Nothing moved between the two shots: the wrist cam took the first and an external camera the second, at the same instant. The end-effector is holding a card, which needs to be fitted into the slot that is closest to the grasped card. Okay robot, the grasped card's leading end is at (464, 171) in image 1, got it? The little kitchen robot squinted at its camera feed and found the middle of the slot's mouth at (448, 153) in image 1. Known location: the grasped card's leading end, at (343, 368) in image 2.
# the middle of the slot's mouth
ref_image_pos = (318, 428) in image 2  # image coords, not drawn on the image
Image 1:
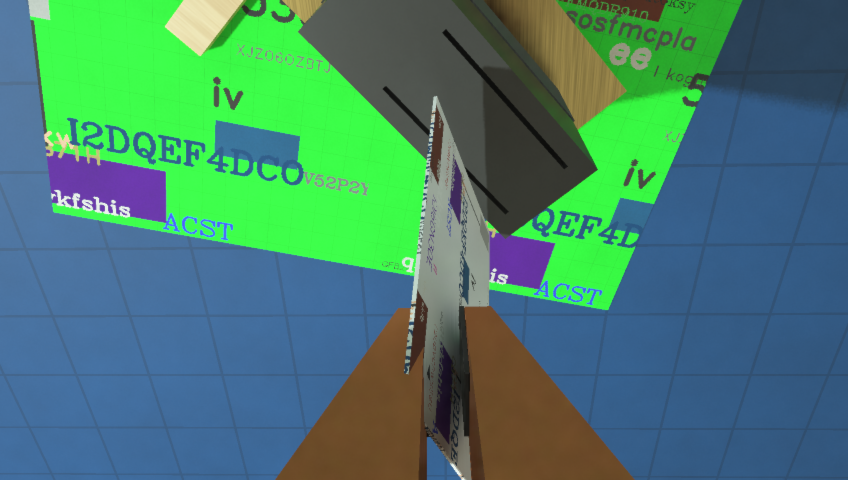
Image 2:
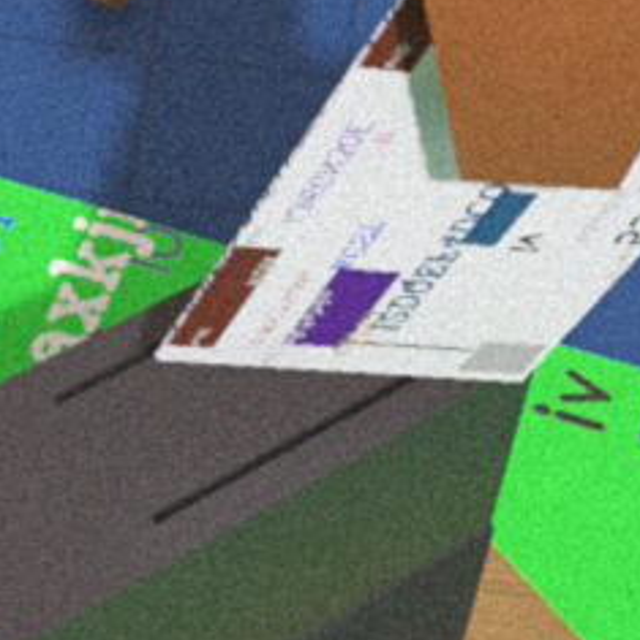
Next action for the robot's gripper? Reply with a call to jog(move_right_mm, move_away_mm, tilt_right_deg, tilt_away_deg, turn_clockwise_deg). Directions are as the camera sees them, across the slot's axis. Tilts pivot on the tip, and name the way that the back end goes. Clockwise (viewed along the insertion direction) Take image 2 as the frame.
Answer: jog(-1.8, -4.6, -18, 2, -25)
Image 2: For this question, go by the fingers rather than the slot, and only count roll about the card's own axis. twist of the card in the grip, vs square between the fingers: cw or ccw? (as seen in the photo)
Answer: ccw
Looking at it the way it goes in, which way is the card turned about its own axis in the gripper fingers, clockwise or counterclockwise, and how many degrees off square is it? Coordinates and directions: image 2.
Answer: 17.1° counterclockwise
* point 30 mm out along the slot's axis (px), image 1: (450, 199)
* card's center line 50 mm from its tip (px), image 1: (457, 313)
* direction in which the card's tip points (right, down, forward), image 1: [0.07, -0.75, 0.66]
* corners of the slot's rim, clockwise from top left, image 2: (154, 513), (463, 341), (470, 349), (161, 521)
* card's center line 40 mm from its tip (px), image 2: (478, 201)
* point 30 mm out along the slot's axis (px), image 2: (343, 284)
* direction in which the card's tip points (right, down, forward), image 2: [-0.32, 0.61, 0.72]
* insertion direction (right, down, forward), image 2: [-0.03, 0.72, 0.69]
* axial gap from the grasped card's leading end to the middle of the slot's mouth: 7.8 mm
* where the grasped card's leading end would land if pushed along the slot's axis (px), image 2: (336, 404)
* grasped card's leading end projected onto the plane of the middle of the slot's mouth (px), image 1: (463, 160)
